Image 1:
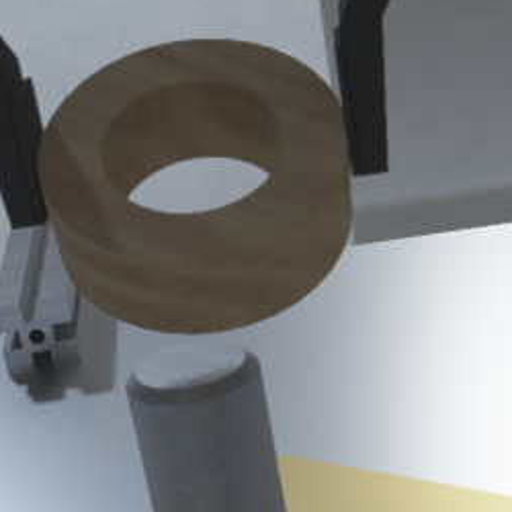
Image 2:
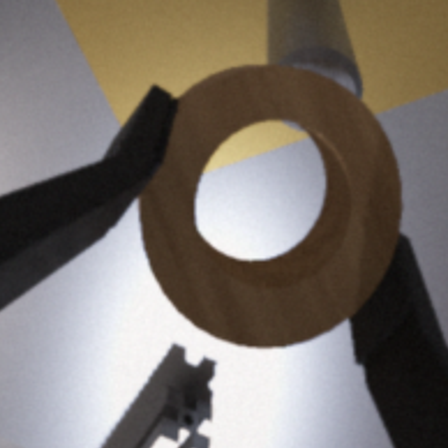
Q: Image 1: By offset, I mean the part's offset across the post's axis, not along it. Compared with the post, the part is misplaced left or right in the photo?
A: Right

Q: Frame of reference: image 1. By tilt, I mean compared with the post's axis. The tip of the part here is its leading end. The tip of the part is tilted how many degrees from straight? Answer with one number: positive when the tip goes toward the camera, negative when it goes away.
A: -28°

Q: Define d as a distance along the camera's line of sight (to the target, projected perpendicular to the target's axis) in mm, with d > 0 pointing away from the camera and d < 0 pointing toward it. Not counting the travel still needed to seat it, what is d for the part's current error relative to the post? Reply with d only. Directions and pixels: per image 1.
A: 14.9

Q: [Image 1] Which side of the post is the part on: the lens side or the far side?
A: the far side
